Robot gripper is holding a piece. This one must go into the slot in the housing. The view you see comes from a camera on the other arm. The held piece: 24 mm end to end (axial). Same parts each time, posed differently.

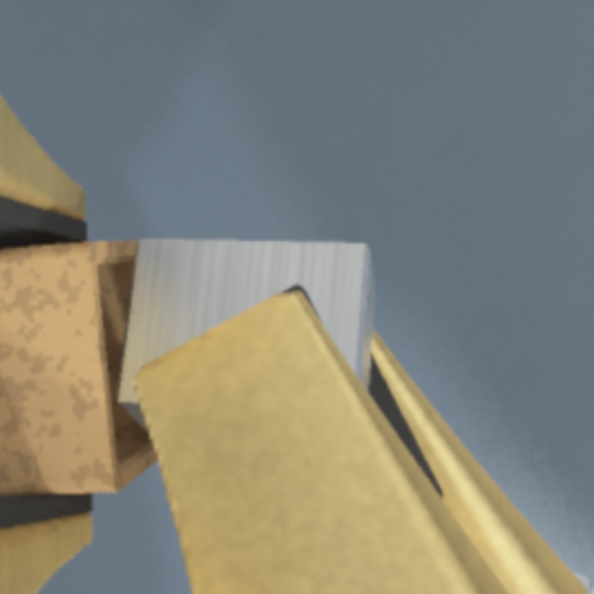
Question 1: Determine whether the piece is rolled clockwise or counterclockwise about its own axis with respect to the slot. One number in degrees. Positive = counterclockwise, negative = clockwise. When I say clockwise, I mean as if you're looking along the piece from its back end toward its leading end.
-26
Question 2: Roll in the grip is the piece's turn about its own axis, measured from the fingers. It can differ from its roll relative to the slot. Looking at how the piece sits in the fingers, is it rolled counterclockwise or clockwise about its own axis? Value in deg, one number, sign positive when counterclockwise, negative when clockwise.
-26
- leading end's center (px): [140, 339]
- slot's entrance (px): [131, 358]
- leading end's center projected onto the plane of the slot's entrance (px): [130, 339]

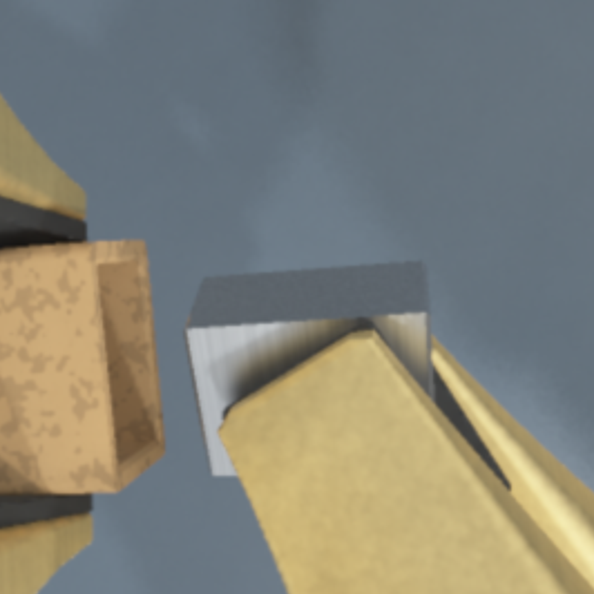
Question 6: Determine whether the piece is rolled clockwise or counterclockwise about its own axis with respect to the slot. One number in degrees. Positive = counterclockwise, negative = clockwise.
22
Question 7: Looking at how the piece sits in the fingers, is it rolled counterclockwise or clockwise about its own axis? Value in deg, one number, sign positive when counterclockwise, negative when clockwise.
14
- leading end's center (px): [204, 376]
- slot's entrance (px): [131, 358]
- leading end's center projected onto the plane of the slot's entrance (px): [138, 380]

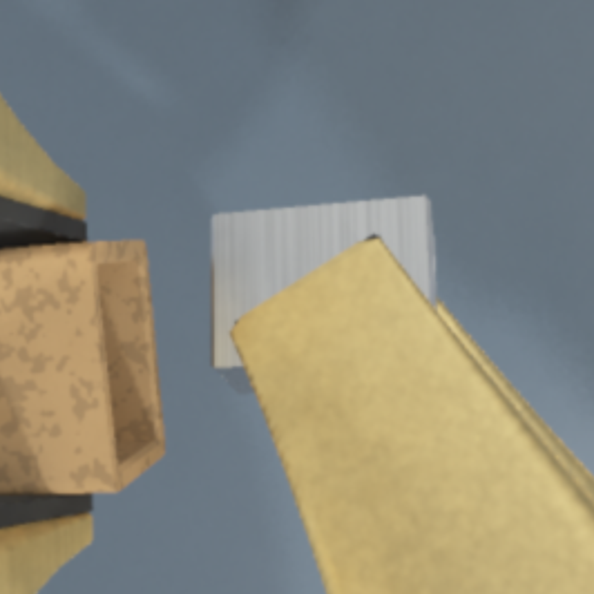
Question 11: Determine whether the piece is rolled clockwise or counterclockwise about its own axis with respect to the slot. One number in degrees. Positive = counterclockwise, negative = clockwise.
-22
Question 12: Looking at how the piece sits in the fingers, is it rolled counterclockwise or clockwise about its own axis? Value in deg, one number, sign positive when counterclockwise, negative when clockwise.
-20
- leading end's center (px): [222, 307]
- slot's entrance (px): [131, 358]
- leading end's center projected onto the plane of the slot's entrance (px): [155, 312]

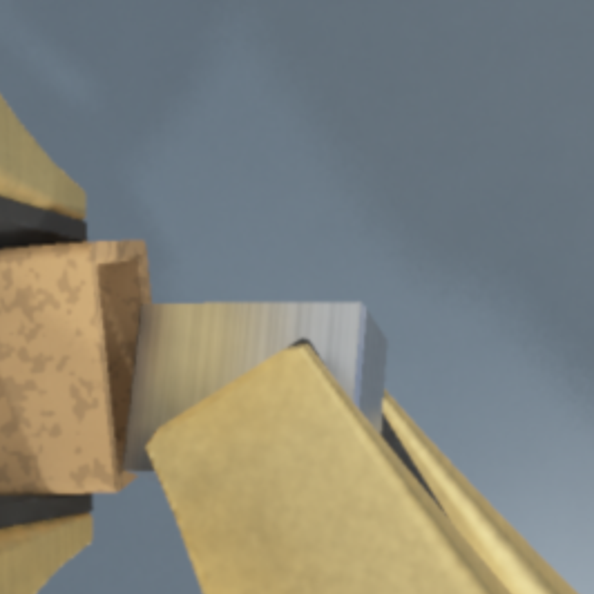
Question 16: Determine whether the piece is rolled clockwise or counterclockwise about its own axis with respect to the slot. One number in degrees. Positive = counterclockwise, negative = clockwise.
-22
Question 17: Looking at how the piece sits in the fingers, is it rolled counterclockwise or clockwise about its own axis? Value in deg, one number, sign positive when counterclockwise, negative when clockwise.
-19
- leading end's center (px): [152, 398]
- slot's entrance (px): [131, 358]
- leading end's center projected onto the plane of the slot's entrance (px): [138, 399]

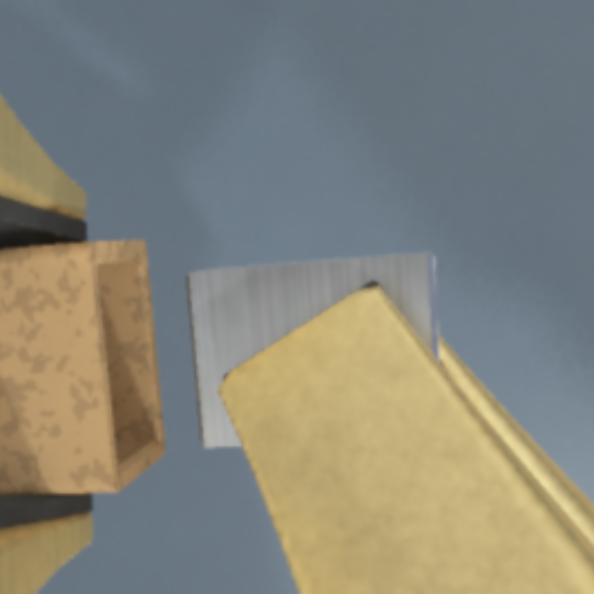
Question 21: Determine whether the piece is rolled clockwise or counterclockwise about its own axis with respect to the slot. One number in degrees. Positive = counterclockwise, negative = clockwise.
0
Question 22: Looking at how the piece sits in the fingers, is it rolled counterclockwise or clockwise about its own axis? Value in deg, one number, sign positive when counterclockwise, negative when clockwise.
0
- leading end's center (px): [206, 354]
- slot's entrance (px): [131, 358]
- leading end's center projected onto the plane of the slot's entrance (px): [131, 358]

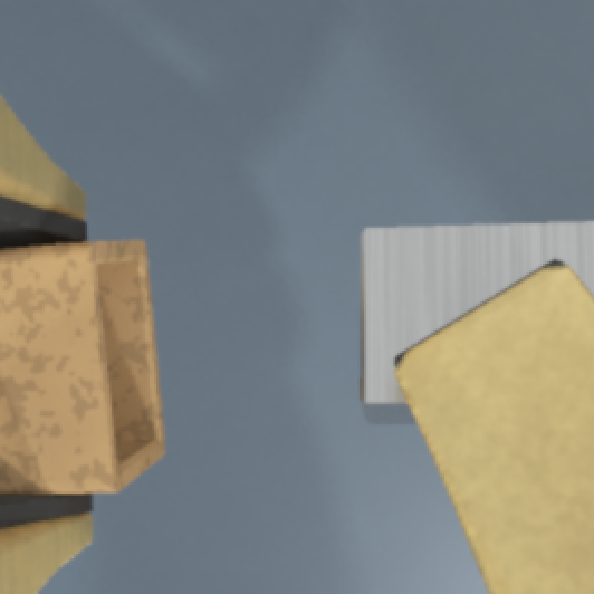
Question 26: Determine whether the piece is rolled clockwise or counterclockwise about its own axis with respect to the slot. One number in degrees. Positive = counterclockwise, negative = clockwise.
-20
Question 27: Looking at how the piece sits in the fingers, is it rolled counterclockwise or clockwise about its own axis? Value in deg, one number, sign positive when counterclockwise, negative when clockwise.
-20
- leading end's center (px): [363, 330]
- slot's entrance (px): [131, 358]
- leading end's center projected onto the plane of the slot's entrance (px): [133, 344]

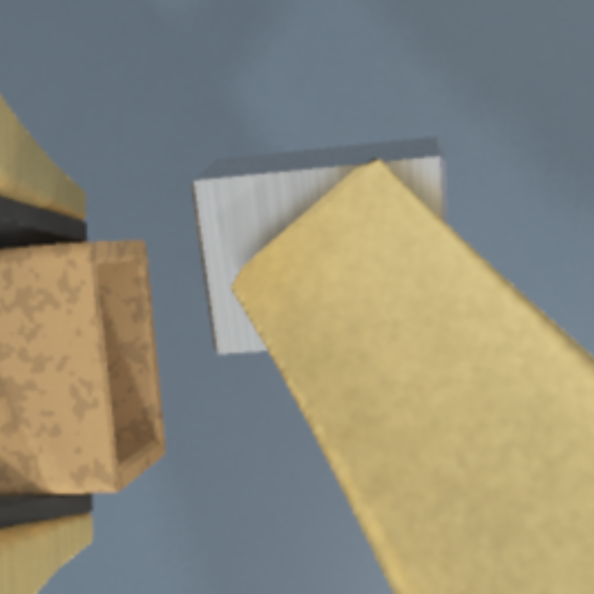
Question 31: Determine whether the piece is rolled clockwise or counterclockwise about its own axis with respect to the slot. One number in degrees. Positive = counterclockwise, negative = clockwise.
13
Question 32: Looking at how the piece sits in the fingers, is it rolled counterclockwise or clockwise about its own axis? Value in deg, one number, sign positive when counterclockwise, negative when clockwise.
13
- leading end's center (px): [212, 255]
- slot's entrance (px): [131, 358]
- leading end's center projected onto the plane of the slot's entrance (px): [124, 262]

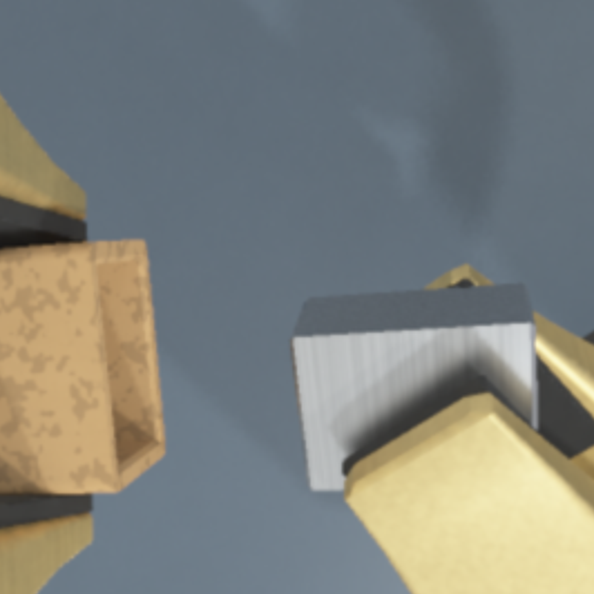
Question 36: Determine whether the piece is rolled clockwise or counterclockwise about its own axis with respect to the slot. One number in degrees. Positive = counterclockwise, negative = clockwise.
15
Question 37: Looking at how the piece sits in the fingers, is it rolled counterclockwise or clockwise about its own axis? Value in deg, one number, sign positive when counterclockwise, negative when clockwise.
-14
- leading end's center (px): [305, 392]
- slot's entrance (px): [131, 358]
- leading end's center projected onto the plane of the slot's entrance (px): [150, 401]
